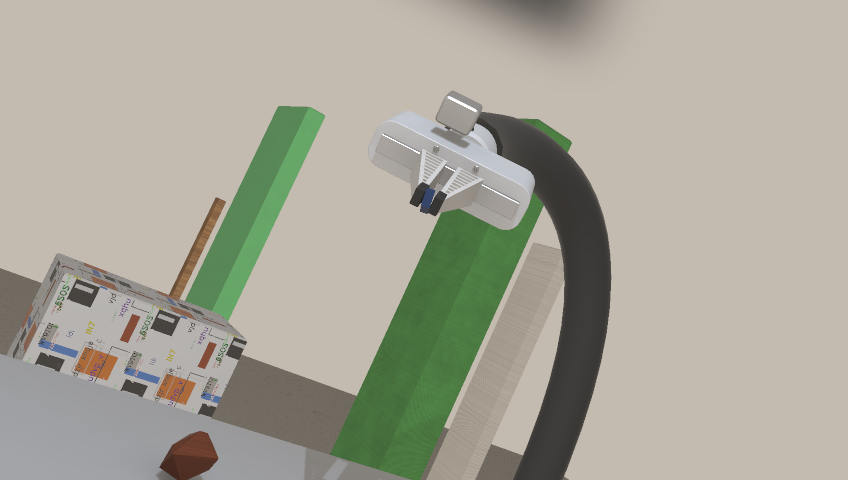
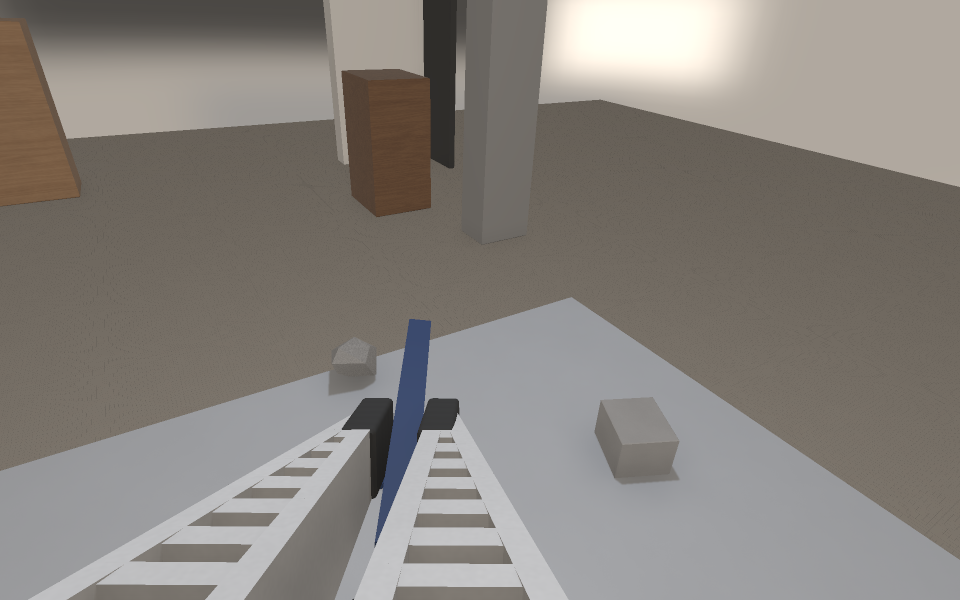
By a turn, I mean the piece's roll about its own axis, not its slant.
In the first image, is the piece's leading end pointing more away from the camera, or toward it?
Toward

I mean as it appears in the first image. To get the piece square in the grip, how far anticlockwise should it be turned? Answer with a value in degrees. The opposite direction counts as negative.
-8.0
